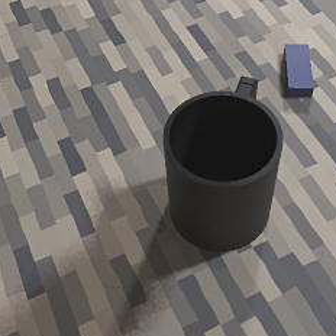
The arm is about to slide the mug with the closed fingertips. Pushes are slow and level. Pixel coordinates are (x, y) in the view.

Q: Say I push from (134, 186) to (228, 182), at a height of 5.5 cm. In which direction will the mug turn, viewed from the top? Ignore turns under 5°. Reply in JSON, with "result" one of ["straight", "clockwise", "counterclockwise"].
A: {"result": "counterclockwise"}

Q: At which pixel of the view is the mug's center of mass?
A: (223, 170)

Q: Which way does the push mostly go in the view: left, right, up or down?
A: right
